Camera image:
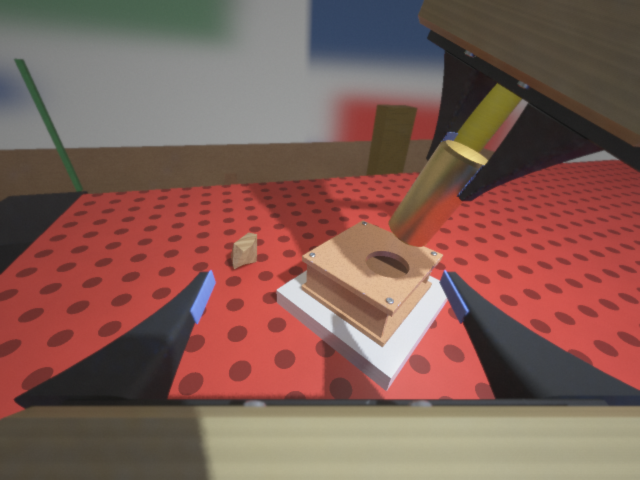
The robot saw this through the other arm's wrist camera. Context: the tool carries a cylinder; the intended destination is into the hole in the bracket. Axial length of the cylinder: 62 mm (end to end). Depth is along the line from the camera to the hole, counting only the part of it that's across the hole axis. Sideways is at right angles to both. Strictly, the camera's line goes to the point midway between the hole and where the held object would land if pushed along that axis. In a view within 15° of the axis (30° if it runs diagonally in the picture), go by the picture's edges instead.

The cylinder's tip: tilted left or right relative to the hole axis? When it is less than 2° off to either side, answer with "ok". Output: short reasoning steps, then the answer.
Tip at [406, 233]
50 mm back along its center line: [453, 171]
If it were straight, that would be at [426, 161]
The difference has a component of 28.9 px right
At about 1.84 px/mm, that's 28.9 / 1.84 = 15.7 mm
Its rear end leans asin(15.7 / 50) = 18° that way, so its tip points left
=> left
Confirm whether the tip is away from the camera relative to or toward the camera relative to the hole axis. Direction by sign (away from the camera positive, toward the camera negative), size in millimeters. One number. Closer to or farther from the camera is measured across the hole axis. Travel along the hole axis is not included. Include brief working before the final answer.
Tip at [406, 233], hole at [387, 263]
Gap along the axis ≈ 25.1 mm
Pushed straight in, it lands at [398, 261]
Its miss has a component of 4.7 px away from the camera
Scale that way ≈ 0.78 px/mm
Offset = 4.7 / 0.78 = 6.0 mm
=> 6.0
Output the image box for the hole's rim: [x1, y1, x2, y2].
[365, 250, 409, 277]
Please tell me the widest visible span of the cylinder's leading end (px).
38 px
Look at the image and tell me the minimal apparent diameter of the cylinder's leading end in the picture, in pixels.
18 px
